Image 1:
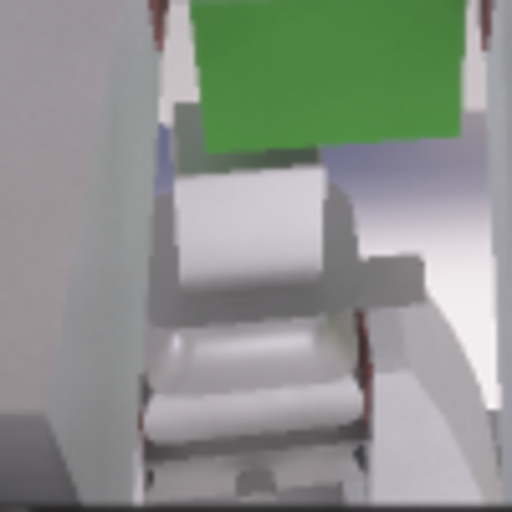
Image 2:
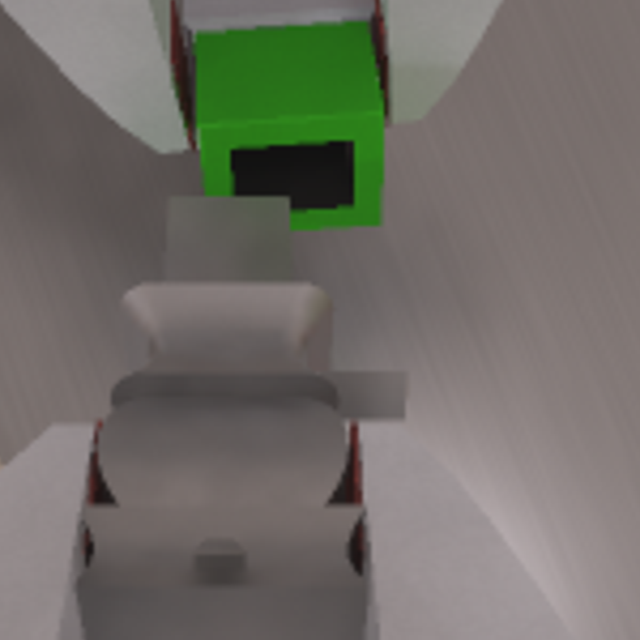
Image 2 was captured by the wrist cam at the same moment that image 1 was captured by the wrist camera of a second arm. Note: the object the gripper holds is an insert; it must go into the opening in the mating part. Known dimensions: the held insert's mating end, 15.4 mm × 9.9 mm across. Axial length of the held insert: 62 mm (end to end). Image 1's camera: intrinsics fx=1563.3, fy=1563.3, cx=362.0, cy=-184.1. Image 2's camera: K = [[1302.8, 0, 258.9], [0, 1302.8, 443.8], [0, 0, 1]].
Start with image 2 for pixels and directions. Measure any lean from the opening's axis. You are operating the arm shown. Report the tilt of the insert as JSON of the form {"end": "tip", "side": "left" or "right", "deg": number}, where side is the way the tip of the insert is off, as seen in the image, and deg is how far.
{"end": "tip", "side": "right", "deg": 2.7}

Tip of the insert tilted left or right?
Right

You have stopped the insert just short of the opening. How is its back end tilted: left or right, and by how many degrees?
Left, 2.7°

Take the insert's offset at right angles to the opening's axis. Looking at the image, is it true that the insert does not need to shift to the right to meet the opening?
No

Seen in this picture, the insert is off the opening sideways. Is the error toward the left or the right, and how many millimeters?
Toward the left, 8.8 mm
